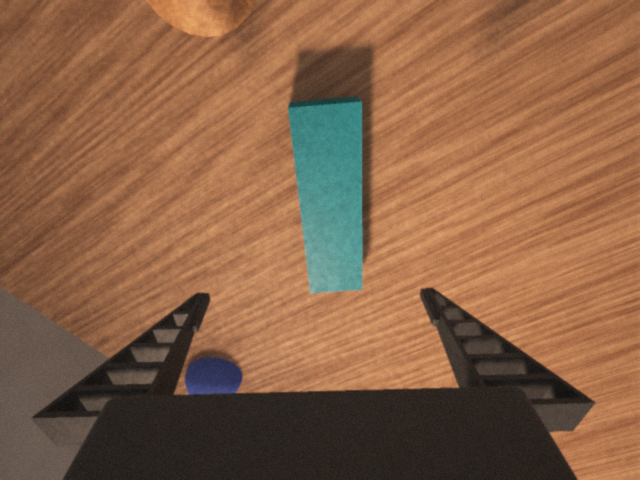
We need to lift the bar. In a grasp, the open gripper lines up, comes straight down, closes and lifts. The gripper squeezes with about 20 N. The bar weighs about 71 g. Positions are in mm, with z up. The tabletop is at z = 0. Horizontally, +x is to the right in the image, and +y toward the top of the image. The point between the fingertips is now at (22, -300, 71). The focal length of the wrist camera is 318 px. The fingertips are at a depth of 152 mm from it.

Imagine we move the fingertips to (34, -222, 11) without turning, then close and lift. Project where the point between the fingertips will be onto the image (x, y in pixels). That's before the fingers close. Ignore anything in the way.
(335, 95)

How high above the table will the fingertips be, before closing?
11 mm

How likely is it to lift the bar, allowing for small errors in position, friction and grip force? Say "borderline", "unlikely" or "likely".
unlikely

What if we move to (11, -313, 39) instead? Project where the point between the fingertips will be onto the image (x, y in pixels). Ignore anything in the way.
(295, 273)

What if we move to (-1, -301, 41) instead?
(273, 259)
